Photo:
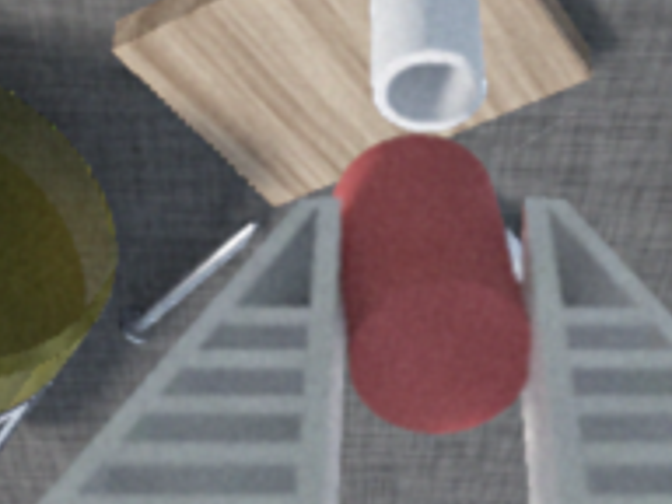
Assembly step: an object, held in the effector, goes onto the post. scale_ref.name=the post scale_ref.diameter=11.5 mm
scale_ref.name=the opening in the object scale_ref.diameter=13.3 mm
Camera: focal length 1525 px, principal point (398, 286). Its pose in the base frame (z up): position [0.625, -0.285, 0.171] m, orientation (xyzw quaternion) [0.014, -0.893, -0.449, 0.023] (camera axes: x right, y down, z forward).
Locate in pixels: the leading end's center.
(413, 203)

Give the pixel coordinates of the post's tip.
(430, 93)

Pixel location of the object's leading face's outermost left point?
(333, 211)

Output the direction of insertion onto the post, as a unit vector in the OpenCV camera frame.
[-0.03, -0.80, 0.60]

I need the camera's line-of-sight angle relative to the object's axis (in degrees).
31

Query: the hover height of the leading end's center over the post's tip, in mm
12.9

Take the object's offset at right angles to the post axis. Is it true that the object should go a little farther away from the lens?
No

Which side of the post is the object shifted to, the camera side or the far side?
The far side, 1.9 mm.

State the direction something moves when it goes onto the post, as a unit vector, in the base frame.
[0.00, 0.00, -1.00]

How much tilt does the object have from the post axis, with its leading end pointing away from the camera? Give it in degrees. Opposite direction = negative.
19

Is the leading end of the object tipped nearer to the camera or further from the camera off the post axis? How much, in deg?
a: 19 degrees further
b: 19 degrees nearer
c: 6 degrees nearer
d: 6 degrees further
a

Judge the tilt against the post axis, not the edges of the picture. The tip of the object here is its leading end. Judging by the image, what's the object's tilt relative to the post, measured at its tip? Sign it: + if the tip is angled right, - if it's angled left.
-4°

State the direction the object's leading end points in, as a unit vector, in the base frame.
[0.05, 0.34, -0.94]

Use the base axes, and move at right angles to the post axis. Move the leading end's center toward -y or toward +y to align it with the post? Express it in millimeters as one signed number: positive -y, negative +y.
2.1
